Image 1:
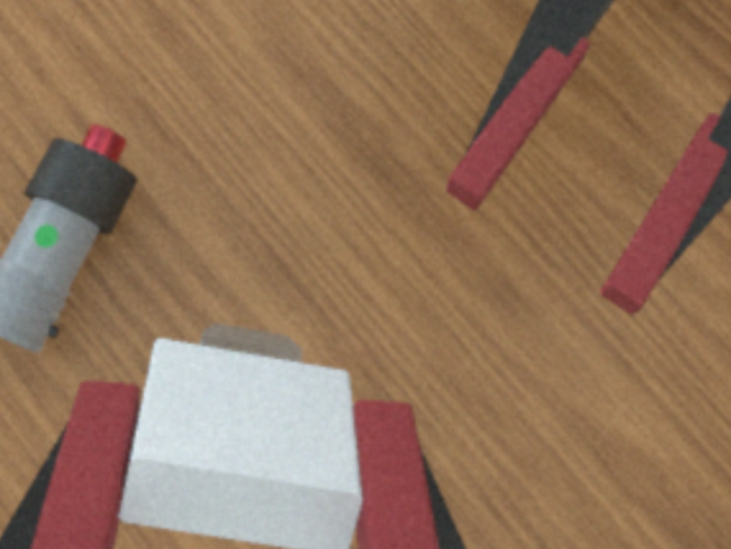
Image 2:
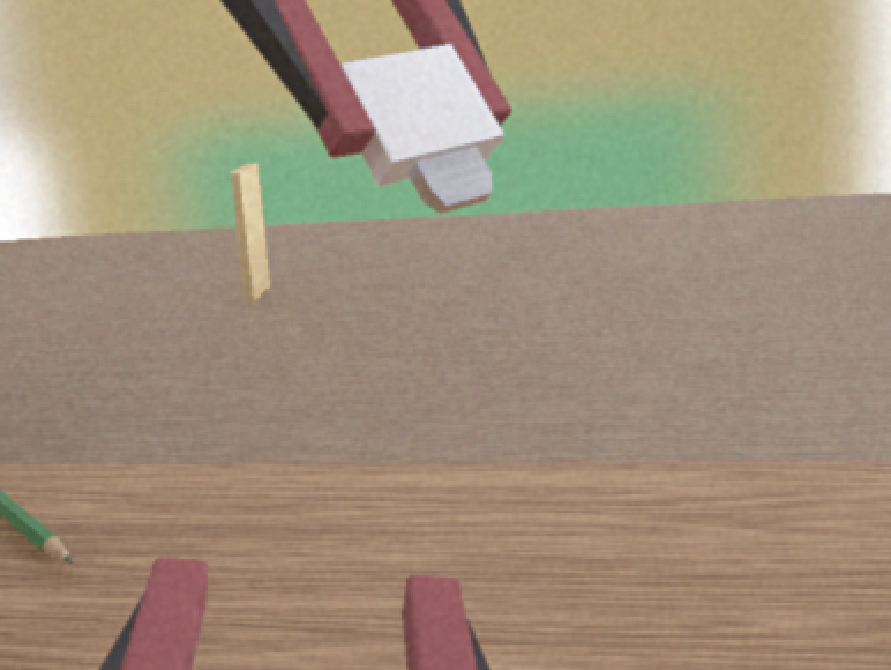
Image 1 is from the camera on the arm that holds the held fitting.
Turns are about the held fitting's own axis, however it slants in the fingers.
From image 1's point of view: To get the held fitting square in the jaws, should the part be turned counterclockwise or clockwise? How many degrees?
7° counterclockwise
